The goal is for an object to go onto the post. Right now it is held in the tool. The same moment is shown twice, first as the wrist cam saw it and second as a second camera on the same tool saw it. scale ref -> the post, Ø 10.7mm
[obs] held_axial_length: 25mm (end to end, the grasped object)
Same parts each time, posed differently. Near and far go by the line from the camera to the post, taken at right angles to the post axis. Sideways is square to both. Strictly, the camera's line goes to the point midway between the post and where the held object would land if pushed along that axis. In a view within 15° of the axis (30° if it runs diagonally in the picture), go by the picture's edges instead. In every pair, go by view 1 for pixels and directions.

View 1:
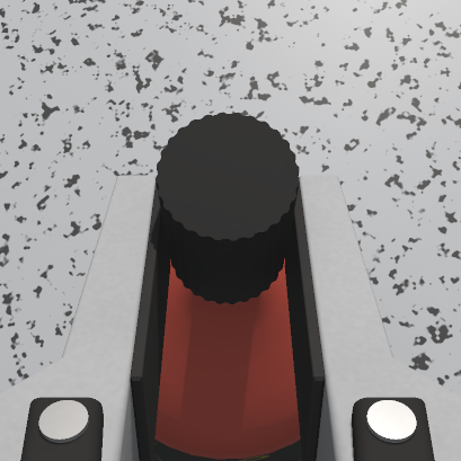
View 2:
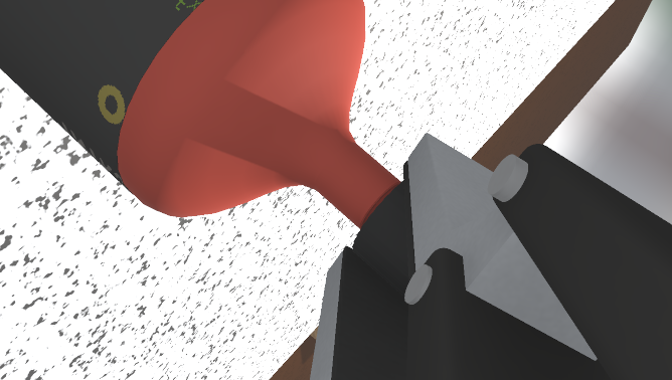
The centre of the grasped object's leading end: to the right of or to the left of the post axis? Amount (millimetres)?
0.0 mm
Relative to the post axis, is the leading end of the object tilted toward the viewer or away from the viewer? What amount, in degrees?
0 degrees
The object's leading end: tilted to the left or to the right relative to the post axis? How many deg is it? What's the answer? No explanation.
0 degrees

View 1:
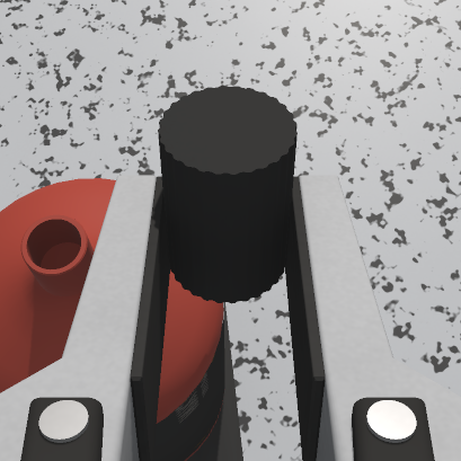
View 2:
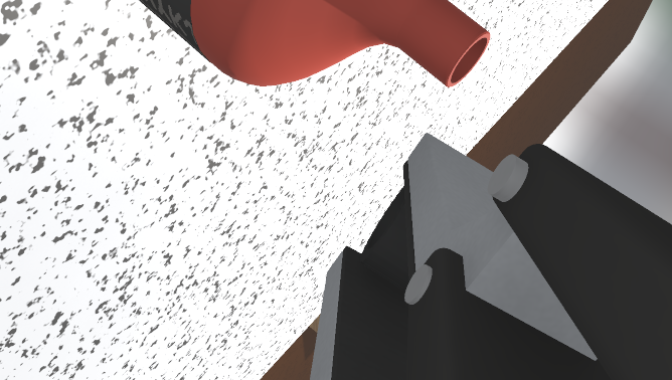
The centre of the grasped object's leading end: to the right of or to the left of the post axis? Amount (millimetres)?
Right, 25.3 mm
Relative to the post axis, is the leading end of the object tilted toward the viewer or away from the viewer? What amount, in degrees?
Toward, 19 degrees
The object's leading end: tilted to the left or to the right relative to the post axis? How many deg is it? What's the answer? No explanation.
Left, 6 degrees

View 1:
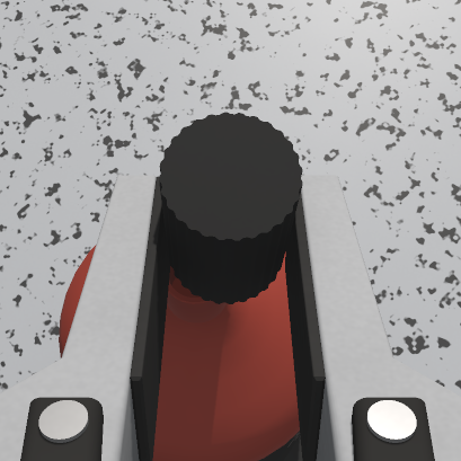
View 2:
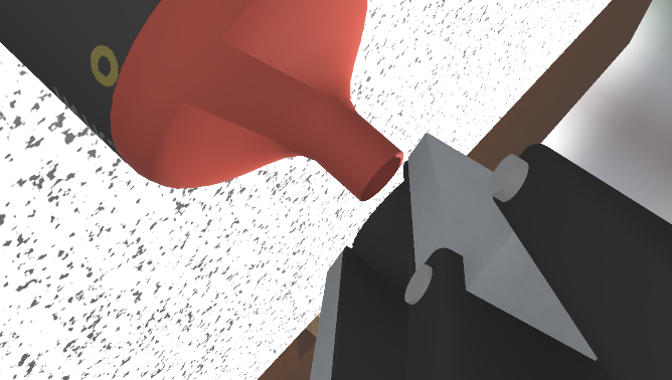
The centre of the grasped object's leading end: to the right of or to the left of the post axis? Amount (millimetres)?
Right, 4.9 mm
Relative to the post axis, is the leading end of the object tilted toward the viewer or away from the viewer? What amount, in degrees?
0 degrees
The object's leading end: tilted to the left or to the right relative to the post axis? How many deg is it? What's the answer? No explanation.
Left, 1 degree

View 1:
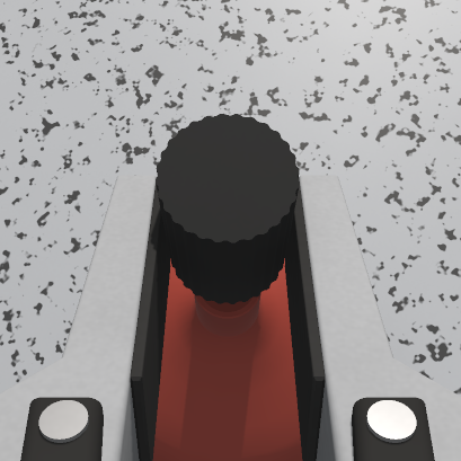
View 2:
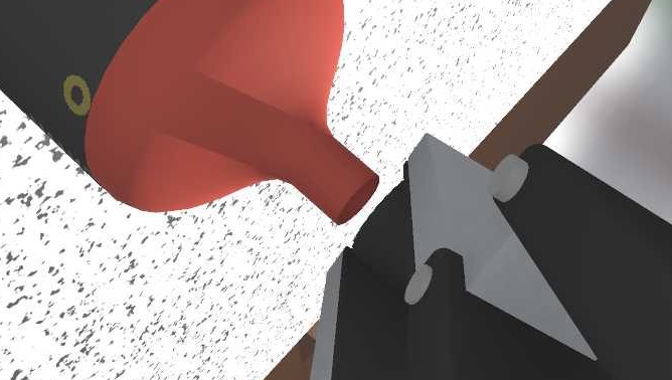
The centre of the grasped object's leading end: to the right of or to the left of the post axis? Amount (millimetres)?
0.0 mm
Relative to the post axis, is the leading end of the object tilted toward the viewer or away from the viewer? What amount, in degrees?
Away, 1 degree
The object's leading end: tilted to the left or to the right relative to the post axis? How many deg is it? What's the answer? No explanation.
0 degrees

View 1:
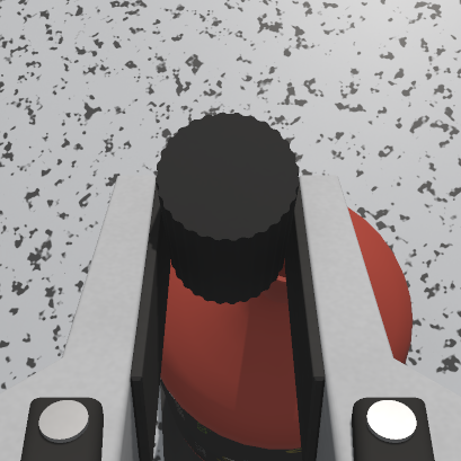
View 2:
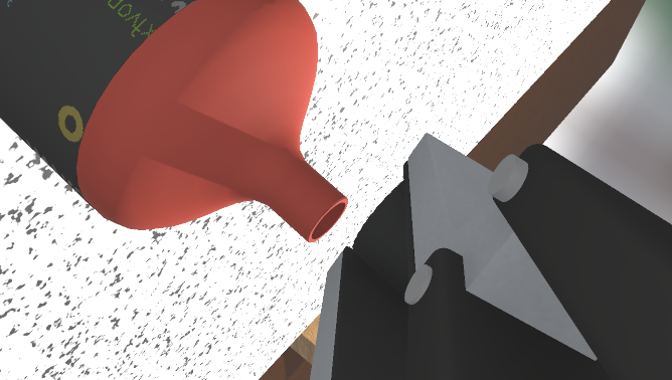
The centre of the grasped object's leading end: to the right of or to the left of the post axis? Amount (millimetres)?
Left, 9.8 mm
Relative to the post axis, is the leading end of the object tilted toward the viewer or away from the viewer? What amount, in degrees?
0 degrees
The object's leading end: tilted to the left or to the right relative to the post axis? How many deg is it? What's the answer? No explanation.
0 degrees

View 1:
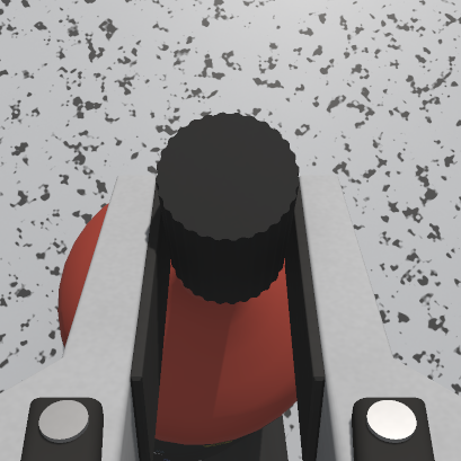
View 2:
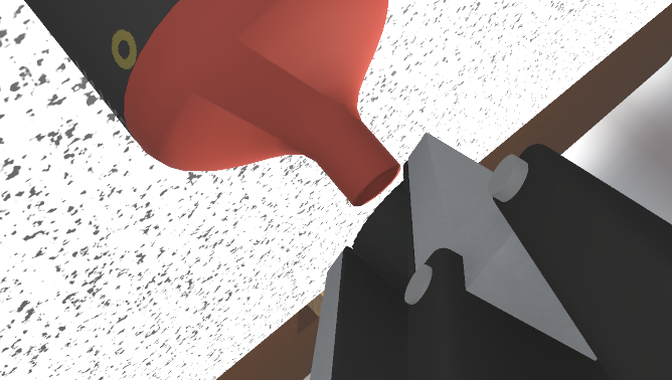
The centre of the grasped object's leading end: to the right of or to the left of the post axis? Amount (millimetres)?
Right, 1.5 mm
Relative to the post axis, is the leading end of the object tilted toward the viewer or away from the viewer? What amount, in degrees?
Toward, 1 degree
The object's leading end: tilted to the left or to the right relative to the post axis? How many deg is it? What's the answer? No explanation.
Right, 8 degrees
